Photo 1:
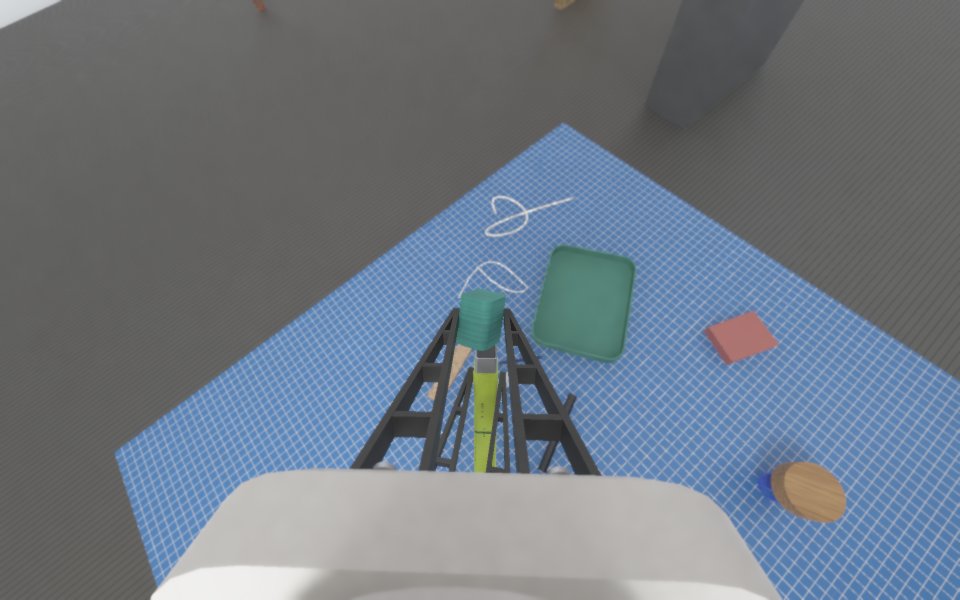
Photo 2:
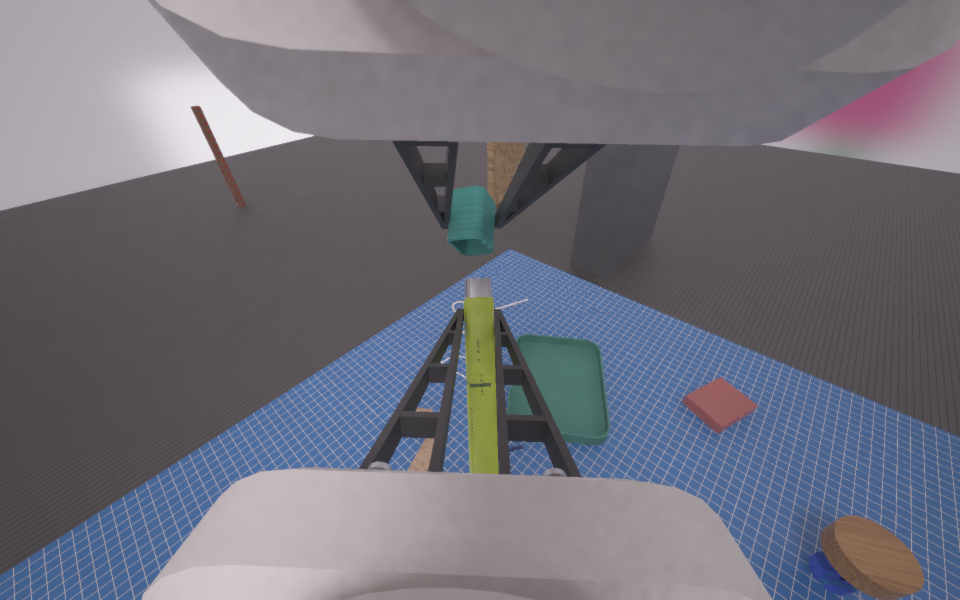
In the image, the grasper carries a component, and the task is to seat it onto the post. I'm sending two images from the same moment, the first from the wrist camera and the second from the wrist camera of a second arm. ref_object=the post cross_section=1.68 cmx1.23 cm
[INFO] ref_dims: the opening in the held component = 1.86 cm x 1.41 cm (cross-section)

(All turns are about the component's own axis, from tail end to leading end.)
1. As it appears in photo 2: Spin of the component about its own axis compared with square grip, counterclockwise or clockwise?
counterclockwise

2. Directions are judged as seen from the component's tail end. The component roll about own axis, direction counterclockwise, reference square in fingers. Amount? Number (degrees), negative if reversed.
-27

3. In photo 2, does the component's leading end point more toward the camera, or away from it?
toward
